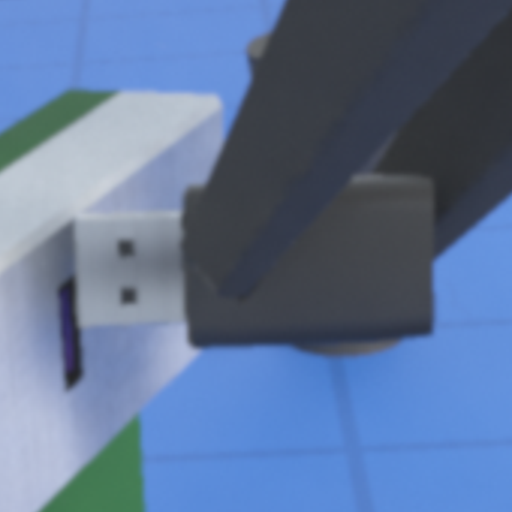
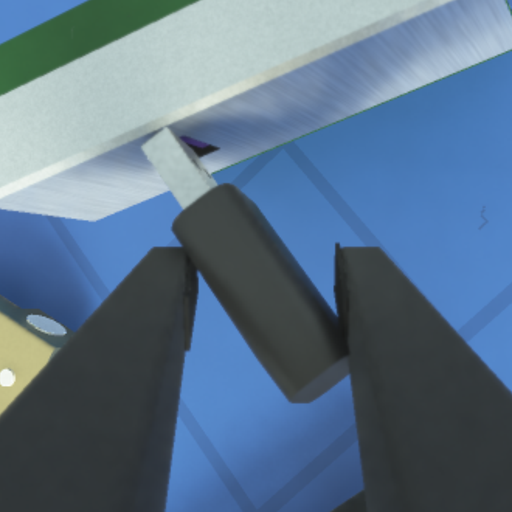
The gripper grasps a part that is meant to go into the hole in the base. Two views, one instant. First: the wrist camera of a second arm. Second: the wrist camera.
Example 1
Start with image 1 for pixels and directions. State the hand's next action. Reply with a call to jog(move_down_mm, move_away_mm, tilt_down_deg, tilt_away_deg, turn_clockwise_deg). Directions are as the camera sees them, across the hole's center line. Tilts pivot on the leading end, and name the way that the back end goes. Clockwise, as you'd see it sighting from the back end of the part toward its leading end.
jog(6.9, 2.5, 7, -18, -11)
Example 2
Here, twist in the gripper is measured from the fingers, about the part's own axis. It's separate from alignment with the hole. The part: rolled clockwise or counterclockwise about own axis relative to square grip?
Counterclockwise
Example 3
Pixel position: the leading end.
(77, 271)
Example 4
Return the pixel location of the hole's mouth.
(70, 333)
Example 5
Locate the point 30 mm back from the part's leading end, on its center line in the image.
(352, 259)
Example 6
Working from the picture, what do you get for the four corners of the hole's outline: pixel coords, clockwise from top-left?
(57, 287), (77, 271), (84, 377), (65, 395)
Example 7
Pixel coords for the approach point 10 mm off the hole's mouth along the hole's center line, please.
(153, 341)
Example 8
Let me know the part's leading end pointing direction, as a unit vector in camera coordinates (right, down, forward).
[-0.99, 0.02, 0.15]
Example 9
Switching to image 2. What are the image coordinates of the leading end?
(167, 147)
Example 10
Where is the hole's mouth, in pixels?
(187, 148)
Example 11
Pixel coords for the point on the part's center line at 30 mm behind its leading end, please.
(290, 323)
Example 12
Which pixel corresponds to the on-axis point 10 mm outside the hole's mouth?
(205, 212)
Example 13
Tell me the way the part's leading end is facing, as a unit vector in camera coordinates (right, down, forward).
[-0.56, -0.72, 0.40]
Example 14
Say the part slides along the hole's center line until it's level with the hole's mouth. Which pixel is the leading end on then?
(165, 140)
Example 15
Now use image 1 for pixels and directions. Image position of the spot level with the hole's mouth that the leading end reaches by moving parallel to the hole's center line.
(67, 270)
